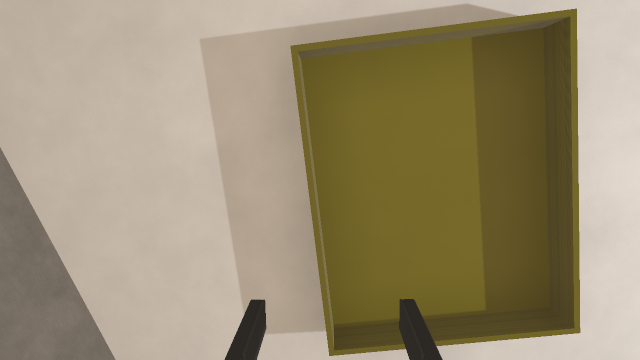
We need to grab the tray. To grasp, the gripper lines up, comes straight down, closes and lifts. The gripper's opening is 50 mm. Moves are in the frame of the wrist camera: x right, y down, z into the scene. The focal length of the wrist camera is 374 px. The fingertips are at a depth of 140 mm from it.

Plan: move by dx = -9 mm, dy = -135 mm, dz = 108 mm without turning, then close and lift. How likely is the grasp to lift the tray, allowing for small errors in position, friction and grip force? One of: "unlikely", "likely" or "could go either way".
unlikely
